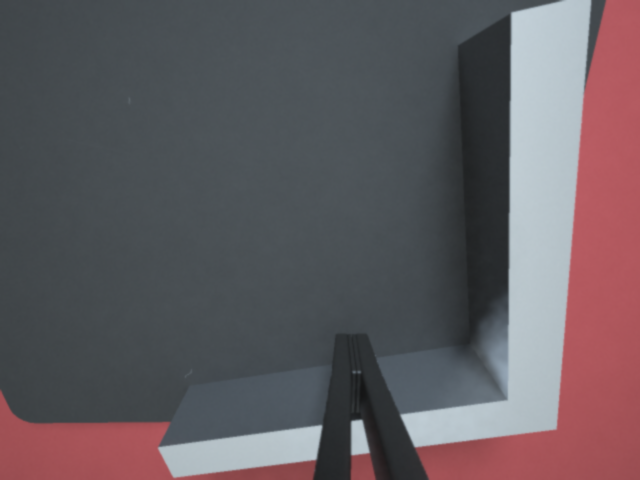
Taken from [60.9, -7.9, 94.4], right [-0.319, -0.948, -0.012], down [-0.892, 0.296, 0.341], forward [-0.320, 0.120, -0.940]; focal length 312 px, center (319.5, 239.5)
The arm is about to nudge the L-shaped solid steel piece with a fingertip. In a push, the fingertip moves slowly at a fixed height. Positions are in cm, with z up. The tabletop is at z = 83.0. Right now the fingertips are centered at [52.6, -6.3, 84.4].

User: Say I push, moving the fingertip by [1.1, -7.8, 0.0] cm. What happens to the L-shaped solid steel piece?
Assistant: It slides along with almost no turn.
